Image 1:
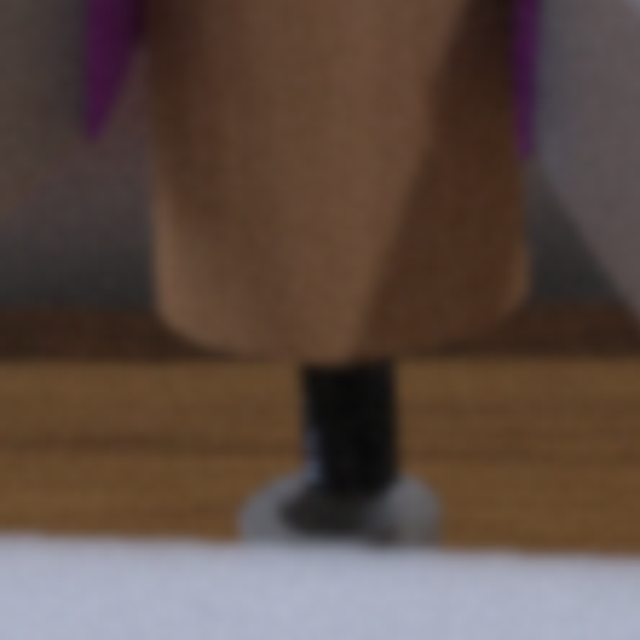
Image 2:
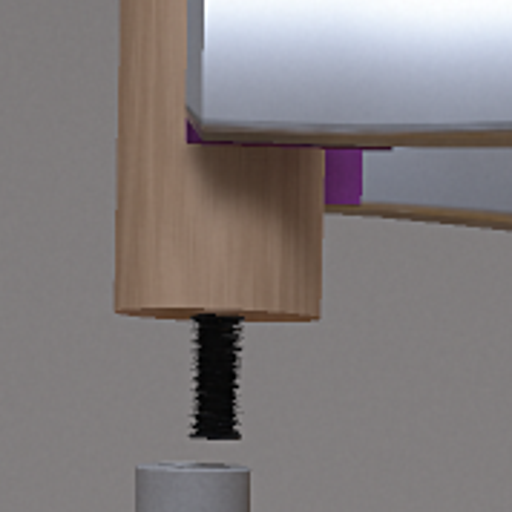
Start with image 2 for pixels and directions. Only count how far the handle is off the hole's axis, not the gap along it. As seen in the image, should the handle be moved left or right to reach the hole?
Left
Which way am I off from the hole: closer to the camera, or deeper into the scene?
Deeper into the scene.
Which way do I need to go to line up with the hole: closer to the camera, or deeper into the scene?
Closer to the camera.
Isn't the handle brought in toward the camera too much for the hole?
No
